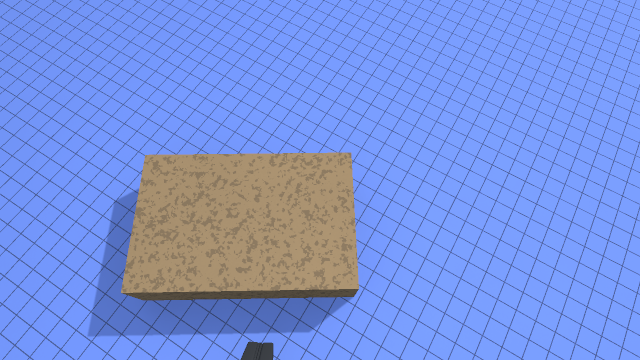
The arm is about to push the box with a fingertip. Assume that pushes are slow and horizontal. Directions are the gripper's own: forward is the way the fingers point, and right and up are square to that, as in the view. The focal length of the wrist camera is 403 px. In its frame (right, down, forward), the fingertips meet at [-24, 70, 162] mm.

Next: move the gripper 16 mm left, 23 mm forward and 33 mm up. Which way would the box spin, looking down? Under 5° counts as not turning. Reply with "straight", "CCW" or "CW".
CW

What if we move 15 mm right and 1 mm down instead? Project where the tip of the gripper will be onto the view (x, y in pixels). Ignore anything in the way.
[296, 359]

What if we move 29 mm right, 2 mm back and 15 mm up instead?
[334, 326]
